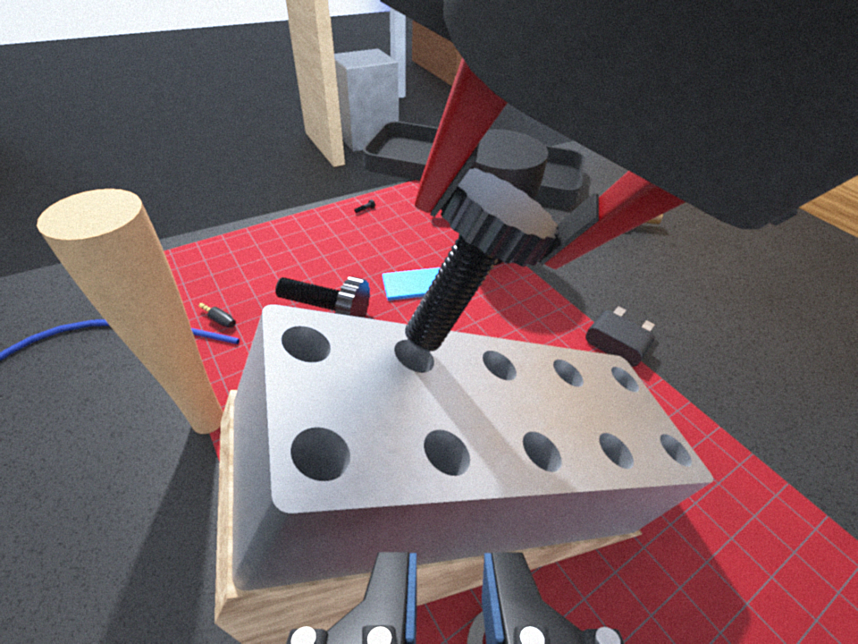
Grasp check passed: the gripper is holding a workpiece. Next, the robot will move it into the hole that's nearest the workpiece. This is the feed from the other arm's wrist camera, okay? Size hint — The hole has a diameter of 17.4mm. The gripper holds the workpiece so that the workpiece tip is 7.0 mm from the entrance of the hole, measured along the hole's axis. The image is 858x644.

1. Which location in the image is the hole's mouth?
[414, 355]
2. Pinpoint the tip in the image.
[422, 337]
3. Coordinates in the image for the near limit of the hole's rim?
[406, 367]
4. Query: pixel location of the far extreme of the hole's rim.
[421, 344]
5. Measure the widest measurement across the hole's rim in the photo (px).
44 px
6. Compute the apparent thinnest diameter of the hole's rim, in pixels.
28 px
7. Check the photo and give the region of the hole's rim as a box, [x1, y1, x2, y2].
[394, 339, 434, 372]
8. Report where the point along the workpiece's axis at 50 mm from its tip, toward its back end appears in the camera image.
[487, 233]
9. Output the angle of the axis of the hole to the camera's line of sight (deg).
51°
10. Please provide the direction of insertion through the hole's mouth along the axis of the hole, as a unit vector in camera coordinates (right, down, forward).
[-0.44, 0.70, 0.56]
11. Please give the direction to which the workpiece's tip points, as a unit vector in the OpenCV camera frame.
[-0.44, 0.70, 0.56]
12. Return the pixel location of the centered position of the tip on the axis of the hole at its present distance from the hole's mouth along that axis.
[422, 343]
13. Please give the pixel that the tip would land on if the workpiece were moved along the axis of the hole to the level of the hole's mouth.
[414, 349]
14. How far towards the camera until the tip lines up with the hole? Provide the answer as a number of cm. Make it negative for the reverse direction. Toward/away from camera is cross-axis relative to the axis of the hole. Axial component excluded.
0.3
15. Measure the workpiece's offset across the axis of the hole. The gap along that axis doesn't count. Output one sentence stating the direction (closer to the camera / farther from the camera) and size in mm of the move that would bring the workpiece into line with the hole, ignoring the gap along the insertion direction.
Move it 3 mm closer to the camera.
